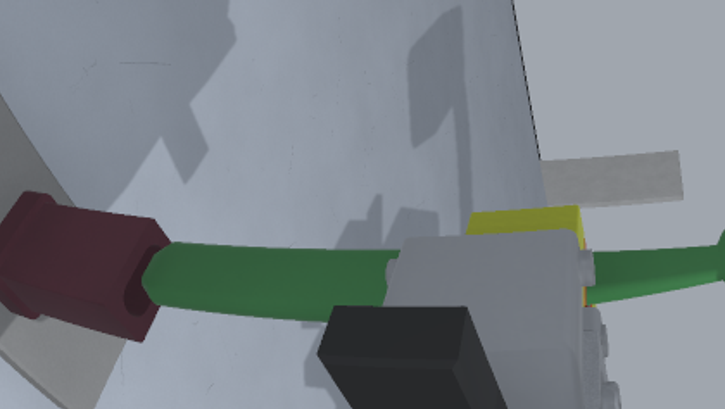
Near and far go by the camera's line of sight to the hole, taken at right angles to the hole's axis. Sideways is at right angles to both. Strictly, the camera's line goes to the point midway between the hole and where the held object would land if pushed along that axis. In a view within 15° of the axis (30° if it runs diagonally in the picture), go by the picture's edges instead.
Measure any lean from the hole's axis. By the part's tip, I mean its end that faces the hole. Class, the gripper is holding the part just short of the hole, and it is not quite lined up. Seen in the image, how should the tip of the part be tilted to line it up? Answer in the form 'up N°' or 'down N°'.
up 2°
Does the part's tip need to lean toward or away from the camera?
It needs to lean away from the camera.
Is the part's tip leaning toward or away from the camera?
It's leaning toward the camera.
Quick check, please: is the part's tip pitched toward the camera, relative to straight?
Yes
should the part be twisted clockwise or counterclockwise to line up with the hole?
counterclockwise
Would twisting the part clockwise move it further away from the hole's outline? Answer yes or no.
Yes
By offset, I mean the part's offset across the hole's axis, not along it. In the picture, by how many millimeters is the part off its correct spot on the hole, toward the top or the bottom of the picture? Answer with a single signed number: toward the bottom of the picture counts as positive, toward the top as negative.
-2 mm
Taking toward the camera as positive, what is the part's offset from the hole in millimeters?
-2 mm
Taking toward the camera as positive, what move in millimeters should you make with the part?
2 mm
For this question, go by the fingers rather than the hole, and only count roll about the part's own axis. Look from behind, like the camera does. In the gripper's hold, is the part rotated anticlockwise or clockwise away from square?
It's rotated anticlockwise by 4 degrees.
